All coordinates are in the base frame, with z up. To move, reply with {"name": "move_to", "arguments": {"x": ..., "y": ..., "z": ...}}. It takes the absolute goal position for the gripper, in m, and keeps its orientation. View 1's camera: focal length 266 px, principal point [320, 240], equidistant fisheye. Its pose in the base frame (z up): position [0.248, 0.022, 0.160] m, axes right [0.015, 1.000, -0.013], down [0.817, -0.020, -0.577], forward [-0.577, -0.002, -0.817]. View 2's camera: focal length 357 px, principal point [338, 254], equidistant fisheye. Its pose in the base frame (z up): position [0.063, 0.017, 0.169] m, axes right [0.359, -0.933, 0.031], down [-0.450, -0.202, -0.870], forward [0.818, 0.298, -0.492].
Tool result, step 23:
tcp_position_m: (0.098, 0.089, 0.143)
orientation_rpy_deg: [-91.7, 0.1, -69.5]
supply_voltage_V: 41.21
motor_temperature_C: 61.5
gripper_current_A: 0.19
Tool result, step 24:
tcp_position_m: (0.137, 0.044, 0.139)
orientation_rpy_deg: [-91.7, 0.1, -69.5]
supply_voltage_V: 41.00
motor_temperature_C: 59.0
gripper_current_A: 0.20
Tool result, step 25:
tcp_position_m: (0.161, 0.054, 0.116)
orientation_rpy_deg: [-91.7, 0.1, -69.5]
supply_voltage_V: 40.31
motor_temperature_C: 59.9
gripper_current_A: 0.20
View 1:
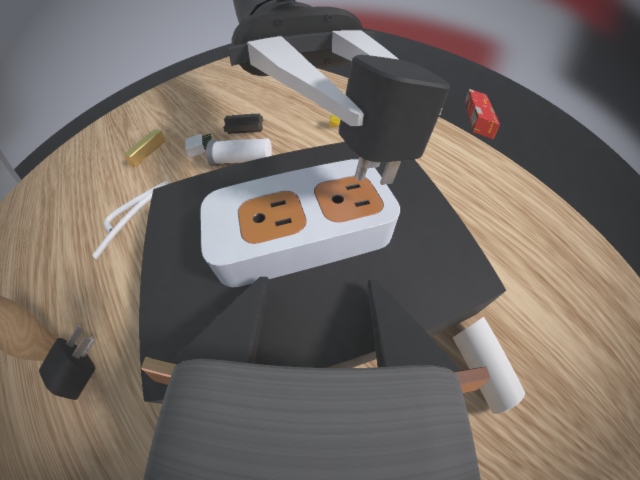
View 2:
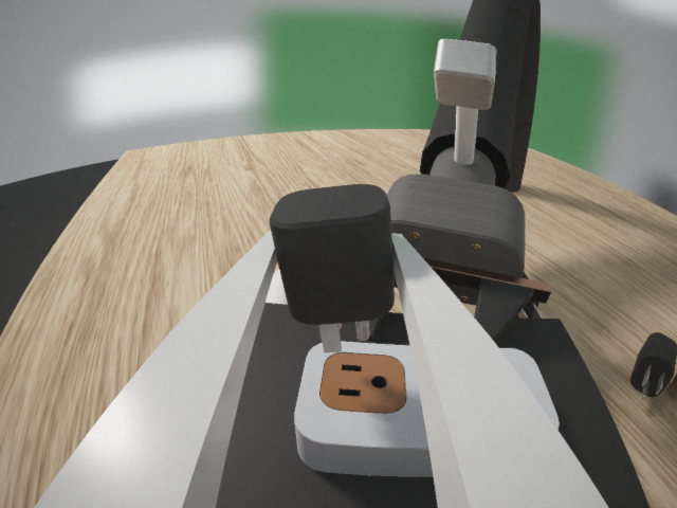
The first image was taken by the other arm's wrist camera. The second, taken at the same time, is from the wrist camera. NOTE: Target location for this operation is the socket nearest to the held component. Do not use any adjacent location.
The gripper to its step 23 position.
{"name": "move_to", "arguments": {"x": 0.098, "y": 0.089, "z": 0.143}}
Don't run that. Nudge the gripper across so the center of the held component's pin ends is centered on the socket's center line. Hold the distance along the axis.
{"name": "move_to", "arguments": {"x": 0.158, "y": 0.045, "z": 0.116}}
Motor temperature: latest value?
59.9 C
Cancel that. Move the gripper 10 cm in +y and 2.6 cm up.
{"name": "move_to", "arguments": {"x": 0.161, "y": 0.154, "z": 0.142}}
